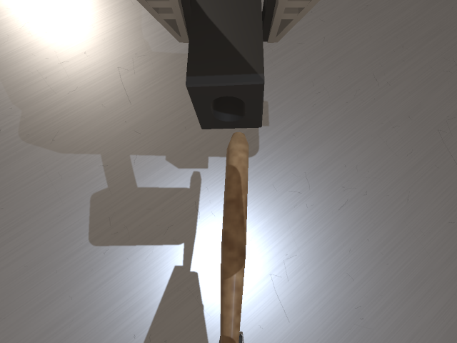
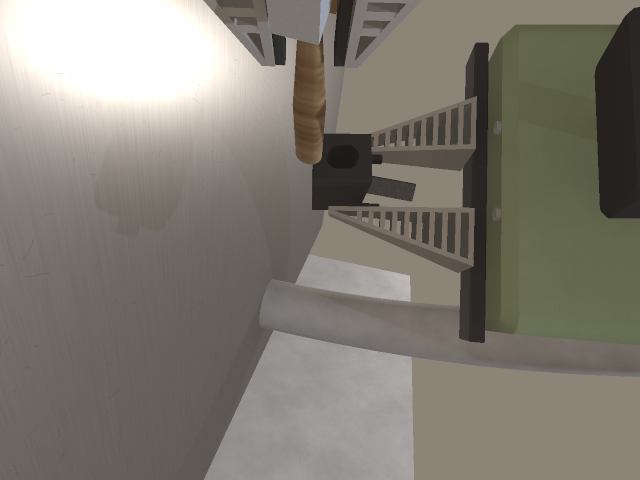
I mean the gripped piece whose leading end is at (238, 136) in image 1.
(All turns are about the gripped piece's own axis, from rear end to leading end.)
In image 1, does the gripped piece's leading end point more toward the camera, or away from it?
away
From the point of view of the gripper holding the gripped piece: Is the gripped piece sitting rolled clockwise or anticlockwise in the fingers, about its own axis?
clockwise
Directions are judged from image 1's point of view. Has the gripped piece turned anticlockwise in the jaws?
no
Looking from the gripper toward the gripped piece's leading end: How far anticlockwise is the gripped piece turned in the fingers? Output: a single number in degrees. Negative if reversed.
-15
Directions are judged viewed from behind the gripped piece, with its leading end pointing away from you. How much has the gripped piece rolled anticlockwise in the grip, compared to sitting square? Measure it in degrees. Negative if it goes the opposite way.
-15
